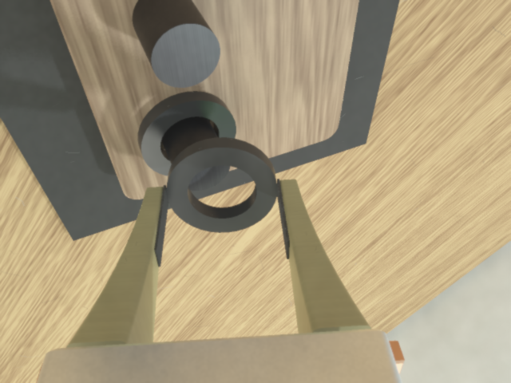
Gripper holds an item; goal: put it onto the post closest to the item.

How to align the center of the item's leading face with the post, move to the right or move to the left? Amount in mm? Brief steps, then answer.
Leading end at (222, 182), post at (204, 171)
Gap along the axis ≈ 9.1 mm
Pushed straight on, it lands at (214, 166)
Its miss has a component of 10.9 px to the right
Scale that way ≈ 2.53 px/mm
Offset = 10.9 / 2.53 = 4.3 mm
Answer: 4.3 mm left
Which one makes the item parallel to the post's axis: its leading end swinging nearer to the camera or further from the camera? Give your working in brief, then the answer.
Leading end at (222, 182)
10 mm back along its center line: (222, 199)
If it were straight, that would be at (231, 201)
The difference has a component of 4.0 px nearer to the camera
At about 1.62 px/mm, that's 4.0 / 1.62 = 2.5 mm
Its rear end leans asin(2.5 / 10) = 14° that way, so its leading end points further from the camera
Answer: nearer
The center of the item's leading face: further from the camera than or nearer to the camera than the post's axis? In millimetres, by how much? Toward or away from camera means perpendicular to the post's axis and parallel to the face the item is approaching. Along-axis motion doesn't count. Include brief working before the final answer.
Leading end at (222, 182), post at (204, 171)
Gap along the axis ≈ 9.1 mm
Pushed straight on, it lands at (214, 166)
Its miss has a component of 0.2 px nearer to the camera
Scale that way ≈ 1.67 px/mm
Offset = 0.2 / 1.67 = 0.1 mm
Answer: 0.1 mm nearer
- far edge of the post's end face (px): (212, 186)
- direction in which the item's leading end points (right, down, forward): [-0.05, -0.64, 0.77]
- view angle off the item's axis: 39°
